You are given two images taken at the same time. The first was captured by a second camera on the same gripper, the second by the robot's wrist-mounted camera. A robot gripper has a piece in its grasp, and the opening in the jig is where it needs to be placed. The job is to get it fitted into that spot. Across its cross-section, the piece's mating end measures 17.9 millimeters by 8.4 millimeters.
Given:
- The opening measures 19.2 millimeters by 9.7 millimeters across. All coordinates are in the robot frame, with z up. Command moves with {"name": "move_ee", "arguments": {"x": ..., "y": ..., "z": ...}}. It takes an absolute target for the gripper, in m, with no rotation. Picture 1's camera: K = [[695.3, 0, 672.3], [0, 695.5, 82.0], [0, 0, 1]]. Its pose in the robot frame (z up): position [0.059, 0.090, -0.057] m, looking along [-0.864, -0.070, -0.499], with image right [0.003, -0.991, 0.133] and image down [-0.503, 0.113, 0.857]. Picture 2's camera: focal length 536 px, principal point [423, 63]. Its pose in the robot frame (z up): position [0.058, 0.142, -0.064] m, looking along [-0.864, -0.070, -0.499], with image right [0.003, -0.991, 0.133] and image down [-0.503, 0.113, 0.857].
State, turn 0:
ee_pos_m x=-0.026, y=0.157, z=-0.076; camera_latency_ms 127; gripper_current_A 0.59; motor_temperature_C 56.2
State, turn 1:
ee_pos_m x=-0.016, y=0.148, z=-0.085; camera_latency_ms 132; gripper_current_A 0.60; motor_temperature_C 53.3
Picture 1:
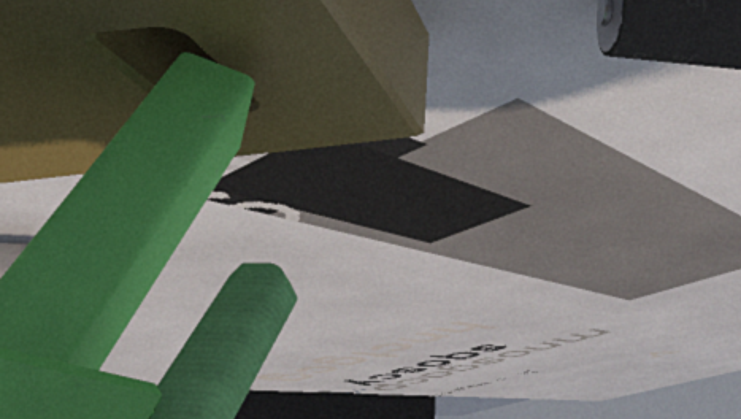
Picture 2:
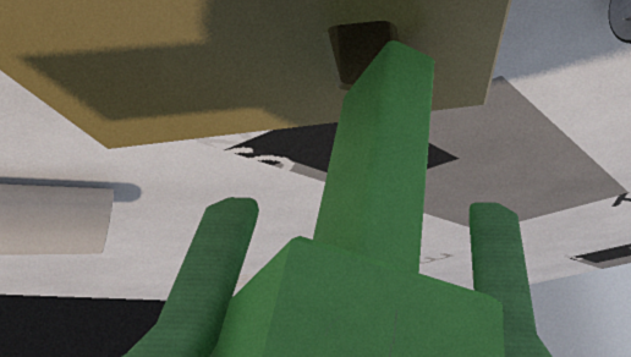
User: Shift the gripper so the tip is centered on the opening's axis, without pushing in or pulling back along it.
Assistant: {"name": "move_ee", "arguments": {"x": -0.014, "y": 0.151, "z": -0.085}}

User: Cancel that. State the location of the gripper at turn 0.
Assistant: x=-0.026, y=0.157, z=-0.076

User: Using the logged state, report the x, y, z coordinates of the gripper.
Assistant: x=-0.016, y=0.148, z=-0.085
